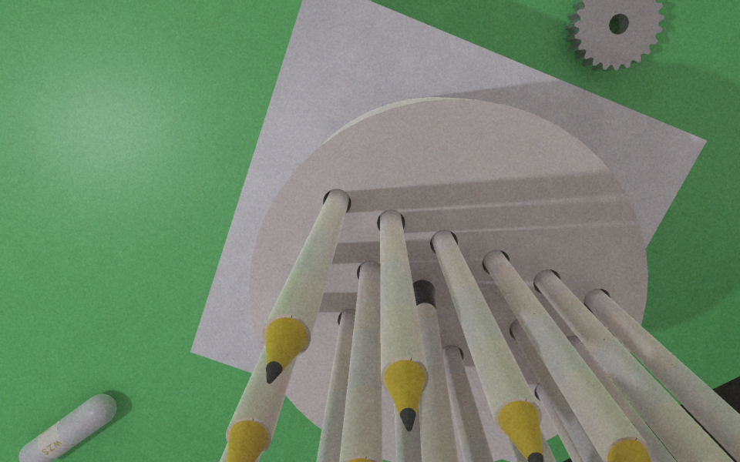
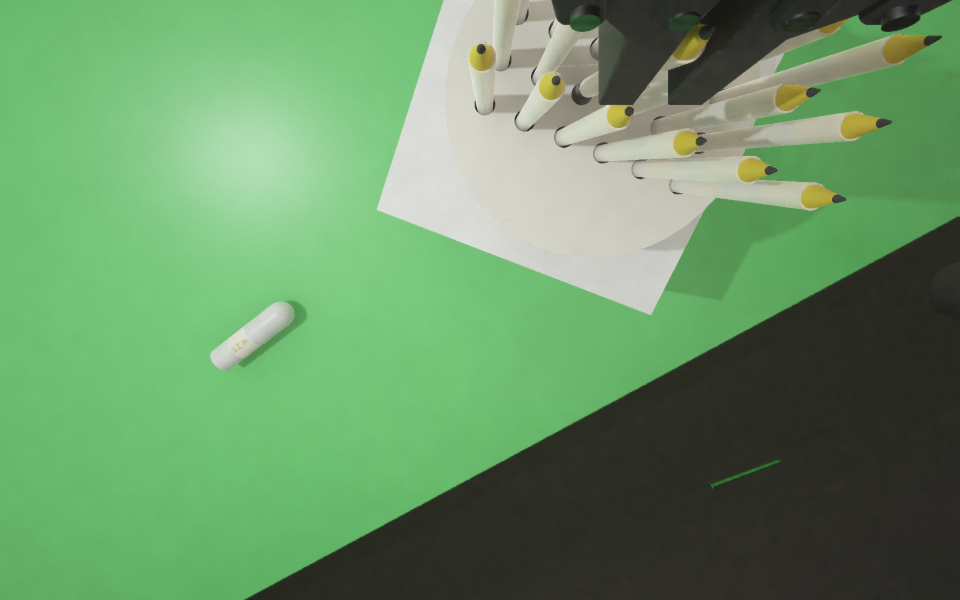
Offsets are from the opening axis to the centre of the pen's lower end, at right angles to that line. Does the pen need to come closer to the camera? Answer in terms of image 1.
No.

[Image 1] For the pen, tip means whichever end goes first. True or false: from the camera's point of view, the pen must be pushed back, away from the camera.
True

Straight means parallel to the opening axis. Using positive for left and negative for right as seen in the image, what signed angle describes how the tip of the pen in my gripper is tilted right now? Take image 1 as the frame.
-3°

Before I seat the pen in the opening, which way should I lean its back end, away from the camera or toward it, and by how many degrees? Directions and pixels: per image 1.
Toward the camera, by 4 degrees.

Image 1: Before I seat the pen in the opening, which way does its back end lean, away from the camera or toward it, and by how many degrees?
Away from the camera, by 4 degrees.
